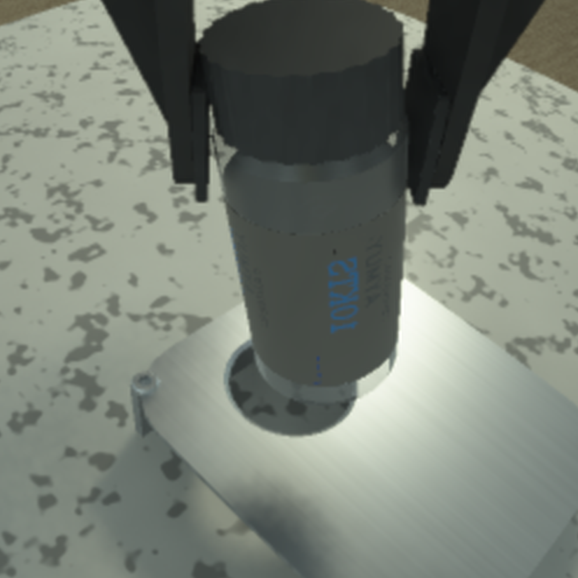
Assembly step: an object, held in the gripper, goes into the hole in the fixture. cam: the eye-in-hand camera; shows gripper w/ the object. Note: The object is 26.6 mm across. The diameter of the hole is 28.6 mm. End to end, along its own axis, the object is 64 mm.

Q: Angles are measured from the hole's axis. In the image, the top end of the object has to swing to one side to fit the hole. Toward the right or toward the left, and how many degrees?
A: Toward the right, 10°
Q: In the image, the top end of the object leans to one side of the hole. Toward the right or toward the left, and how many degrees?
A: Toward the left, 10°
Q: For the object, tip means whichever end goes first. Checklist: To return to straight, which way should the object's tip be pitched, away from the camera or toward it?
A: The tip should be pitched 5° toward the camera.
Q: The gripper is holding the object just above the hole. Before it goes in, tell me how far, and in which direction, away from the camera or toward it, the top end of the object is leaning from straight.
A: 5 degrees, toward the camera
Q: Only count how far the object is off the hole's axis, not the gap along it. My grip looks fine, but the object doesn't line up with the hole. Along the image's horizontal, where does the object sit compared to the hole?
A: To the right of it.
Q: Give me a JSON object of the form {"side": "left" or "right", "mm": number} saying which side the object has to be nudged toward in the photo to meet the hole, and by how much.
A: {"side": "left", "mm": 6}
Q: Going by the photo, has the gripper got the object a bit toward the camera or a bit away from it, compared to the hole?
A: A bit toward the camera, 11 mm.
